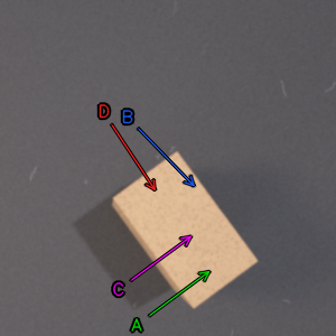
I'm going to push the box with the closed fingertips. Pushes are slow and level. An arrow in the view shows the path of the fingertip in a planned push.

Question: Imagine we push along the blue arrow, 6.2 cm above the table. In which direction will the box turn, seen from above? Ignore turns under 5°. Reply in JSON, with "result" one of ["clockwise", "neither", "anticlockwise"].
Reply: {"result": "clockwise"}
